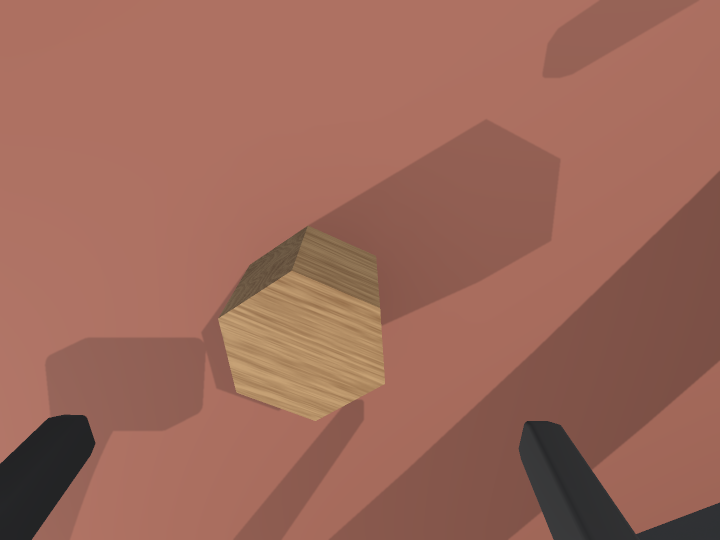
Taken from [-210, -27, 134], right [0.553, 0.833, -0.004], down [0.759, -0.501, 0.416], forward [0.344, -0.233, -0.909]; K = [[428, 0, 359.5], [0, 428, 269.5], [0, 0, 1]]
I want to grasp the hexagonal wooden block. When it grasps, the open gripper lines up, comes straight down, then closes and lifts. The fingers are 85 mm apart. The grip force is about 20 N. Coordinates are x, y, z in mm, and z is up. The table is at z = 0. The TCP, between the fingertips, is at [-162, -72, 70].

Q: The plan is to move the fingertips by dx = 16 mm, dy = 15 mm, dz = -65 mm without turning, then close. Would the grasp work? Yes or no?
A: No

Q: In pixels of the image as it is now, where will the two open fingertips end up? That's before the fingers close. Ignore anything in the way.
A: [267, 298] and [517, 301]

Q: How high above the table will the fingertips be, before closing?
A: 6 mm

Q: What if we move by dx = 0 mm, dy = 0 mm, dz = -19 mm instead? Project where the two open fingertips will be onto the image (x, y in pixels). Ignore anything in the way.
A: [136, 370] and [494, 375]

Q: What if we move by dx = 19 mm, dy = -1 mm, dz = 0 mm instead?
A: [154, 488] and [552, 493]

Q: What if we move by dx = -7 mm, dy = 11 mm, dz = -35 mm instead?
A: [178, 294] and [504, 299]
